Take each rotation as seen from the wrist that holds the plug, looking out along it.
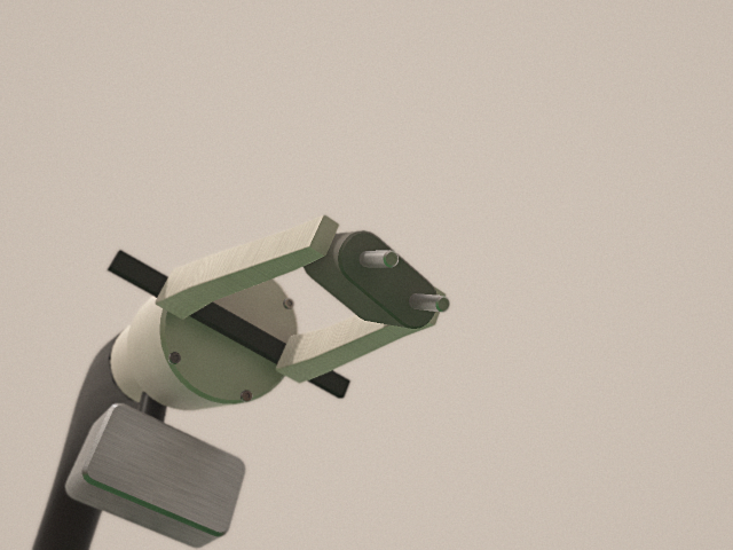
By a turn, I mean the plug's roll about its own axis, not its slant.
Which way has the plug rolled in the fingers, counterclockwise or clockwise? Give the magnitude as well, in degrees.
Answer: 7.3° counterclockwise
